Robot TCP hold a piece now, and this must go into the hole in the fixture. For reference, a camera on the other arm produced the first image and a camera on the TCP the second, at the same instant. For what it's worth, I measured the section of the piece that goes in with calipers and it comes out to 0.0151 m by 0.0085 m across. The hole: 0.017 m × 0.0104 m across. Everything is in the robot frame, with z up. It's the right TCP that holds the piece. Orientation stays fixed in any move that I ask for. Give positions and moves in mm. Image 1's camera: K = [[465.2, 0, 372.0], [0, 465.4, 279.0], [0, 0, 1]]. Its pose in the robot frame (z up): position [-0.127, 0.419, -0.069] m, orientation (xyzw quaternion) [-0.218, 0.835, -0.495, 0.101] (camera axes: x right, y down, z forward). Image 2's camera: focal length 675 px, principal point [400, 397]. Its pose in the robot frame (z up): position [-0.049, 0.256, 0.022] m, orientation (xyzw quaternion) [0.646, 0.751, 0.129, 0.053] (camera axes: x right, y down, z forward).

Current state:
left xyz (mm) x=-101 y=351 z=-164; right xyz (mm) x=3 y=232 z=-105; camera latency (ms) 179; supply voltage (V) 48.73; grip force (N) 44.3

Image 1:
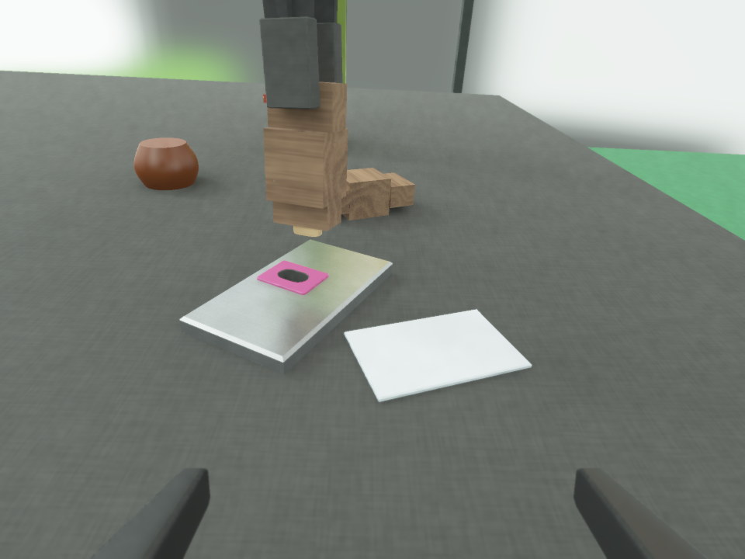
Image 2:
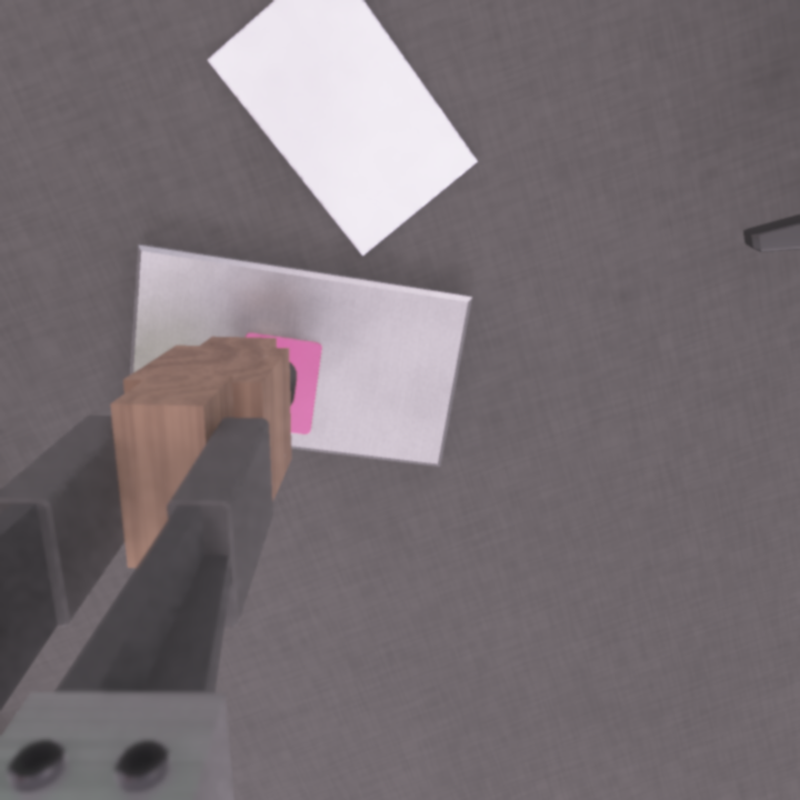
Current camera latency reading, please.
179 ms
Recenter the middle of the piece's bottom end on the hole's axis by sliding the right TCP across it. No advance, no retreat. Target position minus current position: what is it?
x=5 y=6 z=0
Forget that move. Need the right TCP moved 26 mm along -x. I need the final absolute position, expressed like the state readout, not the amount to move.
x=-23 y=232 z=-105
